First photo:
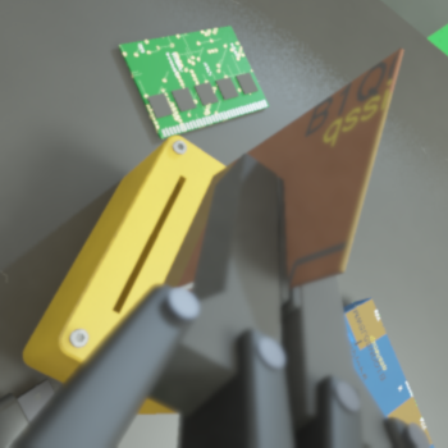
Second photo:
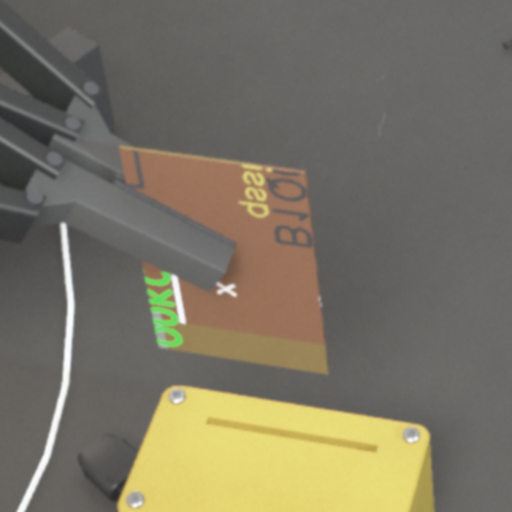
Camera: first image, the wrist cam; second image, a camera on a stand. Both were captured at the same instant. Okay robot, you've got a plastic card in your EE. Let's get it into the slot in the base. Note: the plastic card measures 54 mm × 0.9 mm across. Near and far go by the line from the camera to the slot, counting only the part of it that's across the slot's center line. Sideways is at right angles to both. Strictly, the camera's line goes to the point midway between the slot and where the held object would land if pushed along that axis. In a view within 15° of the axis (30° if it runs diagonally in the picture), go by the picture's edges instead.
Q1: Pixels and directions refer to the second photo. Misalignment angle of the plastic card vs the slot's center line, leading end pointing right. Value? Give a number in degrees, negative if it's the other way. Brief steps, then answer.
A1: Leading end at (243, 360)
50 mm back along its center line: (225, 248)
If it were straight, that would be at (225, 248)
The difference has a component of 0.0 px left
At about 3.48 px/mm, that's 0.0 / 3.48 = 0.0 mm
Its rear end leans asin(0.0 / 50) = 0° that way
So: 0
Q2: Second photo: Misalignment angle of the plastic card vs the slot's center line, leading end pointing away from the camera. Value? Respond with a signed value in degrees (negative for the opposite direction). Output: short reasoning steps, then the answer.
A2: Leading end at (243, 360)
50 mm back along its center line: (225, 248)
If it were straight, that would be at (225, 248)
The difference has a component of 0.0 px toward the camera
At about 2.53 px/mm, that's 0.0 / 2.53 = 0.0 mm
Its rear end leans asin(0.0 / 50) = 0° that way
So: 0
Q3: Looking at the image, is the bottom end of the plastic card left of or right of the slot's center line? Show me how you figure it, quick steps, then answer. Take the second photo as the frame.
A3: Leading end at (243, 360), slot at (291, 434)
Gap along the axis ≈ 33.8 mm
Pushed straight in, it lands at (254, 429)
Its miss has a component of 36.2 px left
Scale that way ≈ 3.17 px/mm
Offset = 36.2 / 3.17 = 11.4 mm
So: left
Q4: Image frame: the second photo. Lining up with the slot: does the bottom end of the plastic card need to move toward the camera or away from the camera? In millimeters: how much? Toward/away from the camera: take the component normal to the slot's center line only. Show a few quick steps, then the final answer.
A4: The second photo: leading end at (243, 360), slot at (291, 434)
The first photo: leading end at (180, 247), slot at (152, 239)
Let g be the gap along the axis, d the offset away from the second photo's camera, and s the offset to the right in the second photo
s ≈ -11.4 mm
In the second photo it looks 24.2 mm out along the axis: 0.62 g + 0.79 d + 0.01 s = 24.2
In the first photo it looks 5.7 mm out along the axis: 0.44 g - 0.72 d + 0.53 s = 5.7
Solving: g = 33.7 mm, d = 4.3 mm
So: toward, 4.3 mm
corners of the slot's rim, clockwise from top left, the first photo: (180, 174), (187, 178), (119, 314), (111, 310)
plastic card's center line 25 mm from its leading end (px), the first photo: (220, 226)
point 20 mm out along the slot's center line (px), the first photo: (176, 224)
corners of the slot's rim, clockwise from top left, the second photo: (208, 416), (378, 445), (376, 452), (205, 424)
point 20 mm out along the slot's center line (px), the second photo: (285, 394)
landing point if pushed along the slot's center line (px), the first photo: (137, 270)
